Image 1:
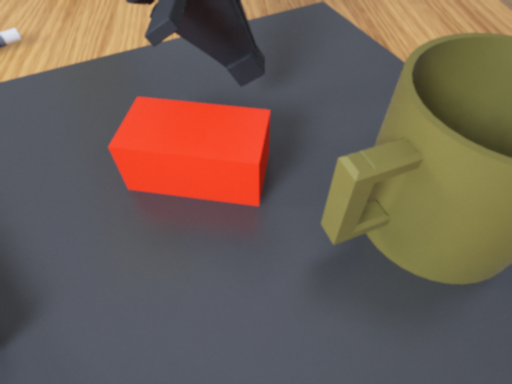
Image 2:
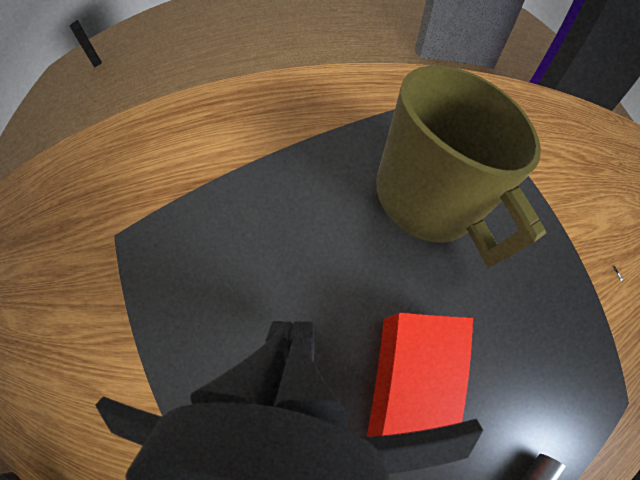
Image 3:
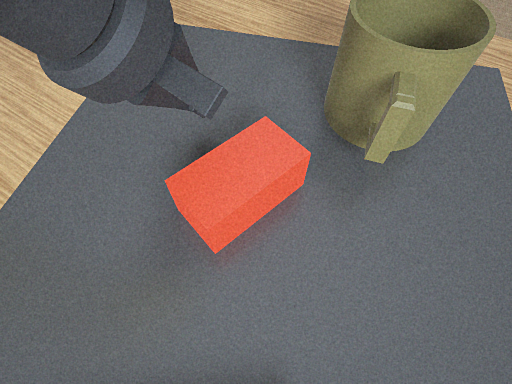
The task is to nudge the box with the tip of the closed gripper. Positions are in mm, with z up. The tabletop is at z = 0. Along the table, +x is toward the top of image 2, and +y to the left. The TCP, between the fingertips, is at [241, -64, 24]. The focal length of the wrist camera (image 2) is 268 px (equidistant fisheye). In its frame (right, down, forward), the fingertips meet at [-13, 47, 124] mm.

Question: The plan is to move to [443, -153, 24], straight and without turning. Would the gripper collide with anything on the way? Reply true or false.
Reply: true

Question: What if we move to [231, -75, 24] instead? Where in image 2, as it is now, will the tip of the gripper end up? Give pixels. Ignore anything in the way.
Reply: [317, 358]

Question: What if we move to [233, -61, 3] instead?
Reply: [291, 353]
